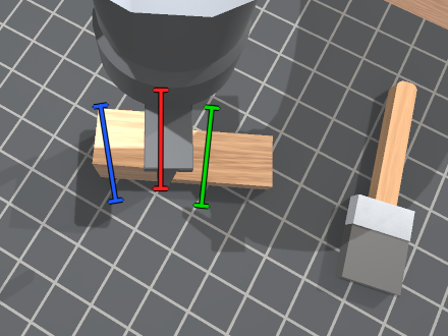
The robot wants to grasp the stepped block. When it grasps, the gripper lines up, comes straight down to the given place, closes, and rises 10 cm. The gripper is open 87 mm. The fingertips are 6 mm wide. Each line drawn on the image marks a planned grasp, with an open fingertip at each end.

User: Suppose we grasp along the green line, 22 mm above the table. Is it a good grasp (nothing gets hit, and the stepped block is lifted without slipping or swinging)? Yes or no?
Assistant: No
